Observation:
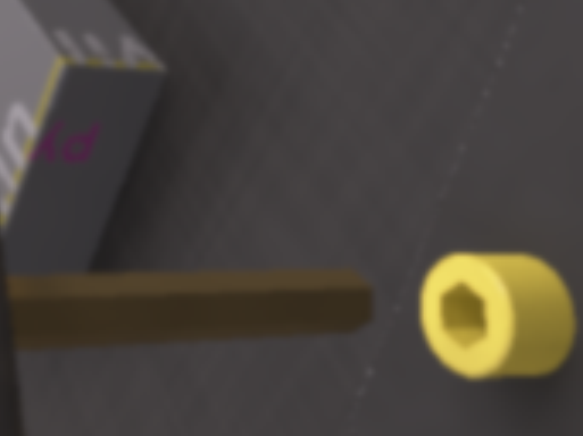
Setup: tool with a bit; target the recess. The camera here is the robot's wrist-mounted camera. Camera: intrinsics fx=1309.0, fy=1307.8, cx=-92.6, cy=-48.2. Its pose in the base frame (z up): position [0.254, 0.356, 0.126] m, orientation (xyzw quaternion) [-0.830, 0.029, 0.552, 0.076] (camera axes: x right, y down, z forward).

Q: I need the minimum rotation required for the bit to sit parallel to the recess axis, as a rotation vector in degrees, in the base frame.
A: [-1, -5, 0]

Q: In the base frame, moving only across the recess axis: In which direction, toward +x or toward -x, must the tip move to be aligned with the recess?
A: +x

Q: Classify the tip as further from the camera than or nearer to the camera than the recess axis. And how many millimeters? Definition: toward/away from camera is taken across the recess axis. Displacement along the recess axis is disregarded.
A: 3 mm further

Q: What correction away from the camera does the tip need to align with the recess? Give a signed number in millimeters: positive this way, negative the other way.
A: -3

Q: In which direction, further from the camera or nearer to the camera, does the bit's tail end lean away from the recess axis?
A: Nearer

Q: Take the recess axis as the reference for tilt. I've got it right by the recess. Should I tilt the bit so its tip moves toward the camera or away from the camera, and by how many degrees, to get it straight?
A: Tip toward the camera, 5°

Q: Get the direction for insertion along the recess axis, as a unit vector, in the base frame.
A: [0.00, 0.00, -1.00]
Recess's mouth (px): [463, 315]
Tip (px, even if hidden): [354, 300]
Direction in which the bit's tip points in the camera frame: [0.88, 0.09, 0.46]
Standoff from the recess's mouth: 12 mm
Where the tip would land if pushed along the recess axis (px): [442, 299]
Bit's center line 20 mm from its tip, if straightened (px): [198, 301]
